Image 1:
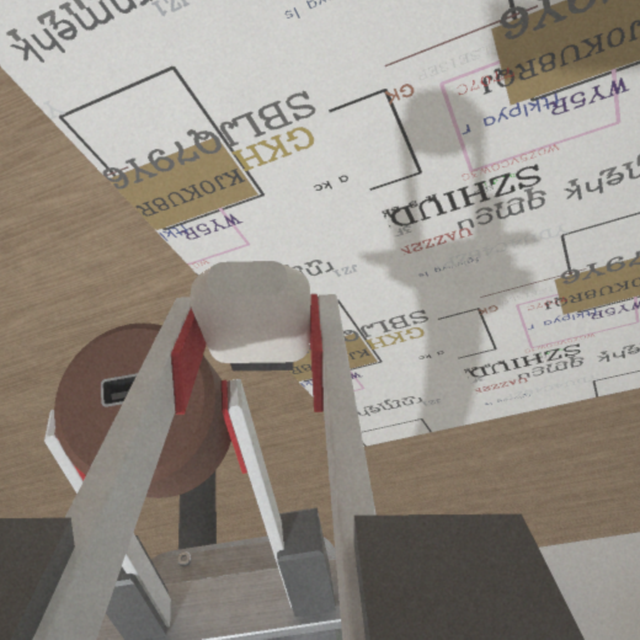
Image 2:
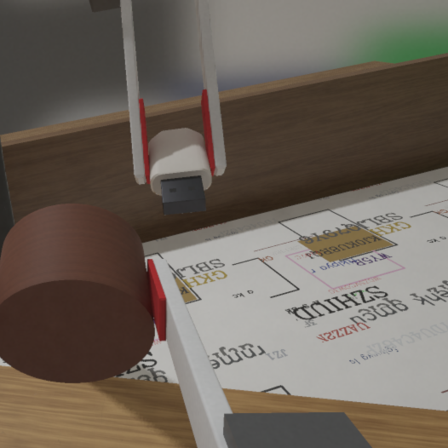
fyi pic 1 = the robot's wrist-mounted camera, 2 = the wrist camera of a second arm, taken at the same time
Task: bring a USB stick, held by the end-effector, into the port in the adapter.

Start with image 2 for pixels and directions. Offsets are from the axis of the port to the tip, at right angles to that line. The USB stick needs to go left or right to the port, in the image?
Left
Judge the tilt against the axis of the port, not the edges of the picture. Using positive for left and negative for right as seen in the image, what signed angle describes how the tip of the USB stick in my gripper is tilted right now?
4°
